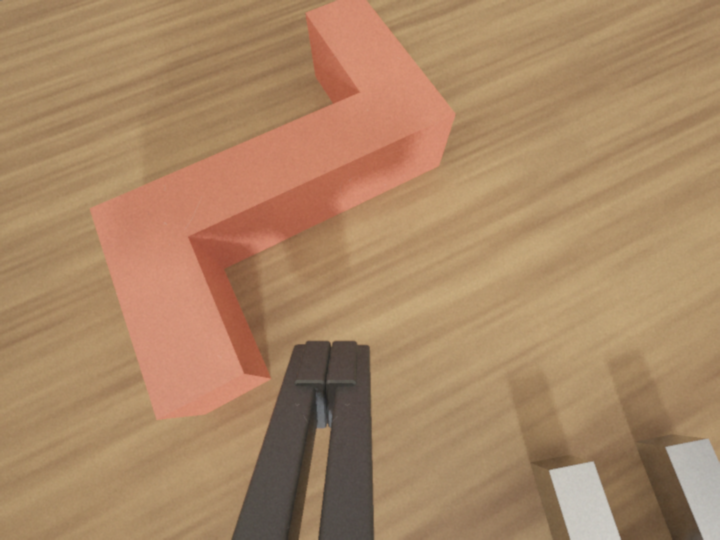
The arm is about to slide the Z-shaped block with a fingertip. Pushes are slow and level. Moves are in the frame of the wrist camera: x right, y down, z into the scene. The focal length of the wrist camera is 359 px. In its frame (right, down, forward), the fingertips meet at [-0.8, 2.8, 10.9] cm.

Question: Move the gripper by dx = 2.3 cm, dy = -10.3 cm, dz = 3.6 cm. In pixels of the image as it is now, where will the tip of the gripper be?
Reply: [395, 82]

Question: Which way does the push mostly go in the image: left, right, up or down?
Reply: up

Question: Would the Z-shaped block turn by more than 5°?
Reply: Yes
